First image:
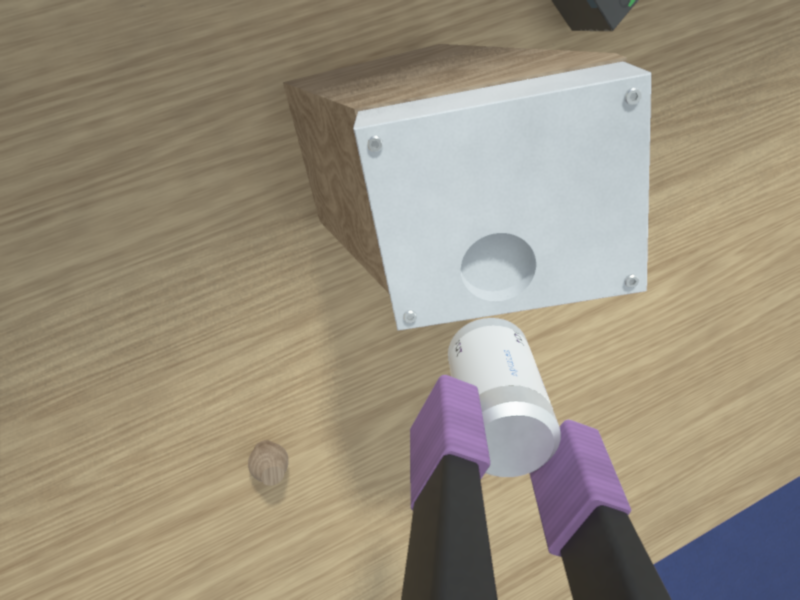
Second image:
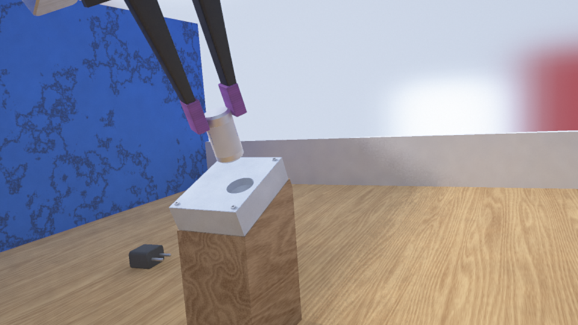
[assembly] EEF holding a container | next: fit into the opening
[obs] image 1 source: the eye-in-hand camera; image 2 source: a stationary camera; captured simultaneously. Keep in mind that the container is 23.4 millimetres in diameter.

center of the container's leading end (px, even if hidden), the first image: (486, 348)
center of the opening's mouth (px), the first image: (498, 268)
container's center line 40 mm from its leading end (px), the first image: (511, 441)
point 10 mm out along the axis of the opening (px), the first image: (503, 281)
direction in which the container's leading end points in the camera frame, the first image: [-0.02, -0.49, 0.87]
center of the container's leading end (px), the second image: (230, 157)
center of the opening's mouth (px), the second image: (240, 185)
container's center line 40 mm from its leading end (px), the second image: (216, 114)
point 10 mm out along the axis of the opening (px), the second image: (236, 176)
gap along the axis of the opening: 34 mm
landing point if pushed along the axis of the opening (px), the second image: (242, 191)
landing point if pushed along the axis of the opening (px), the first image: (473, 294)
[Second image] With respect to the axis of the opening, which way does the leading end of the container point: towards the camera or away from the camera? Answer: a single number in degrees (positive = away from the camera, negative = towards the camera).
0
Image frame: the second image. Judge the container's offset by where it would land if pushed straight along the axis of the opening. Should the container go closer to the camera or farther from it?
Farther
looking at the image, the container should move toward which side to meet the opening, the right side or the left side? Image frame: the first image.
the right side
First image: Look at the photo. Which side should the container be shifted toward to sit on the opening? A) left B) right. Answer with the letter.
B
